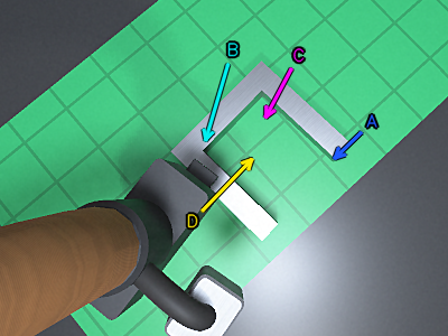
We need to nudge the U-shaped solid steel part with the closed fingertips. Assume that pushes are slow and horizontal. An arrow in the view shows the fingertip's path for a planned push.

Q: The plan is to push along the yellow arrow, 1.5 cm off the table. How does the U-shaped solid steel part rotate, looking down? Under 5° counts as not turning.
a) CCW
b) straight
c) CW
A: a
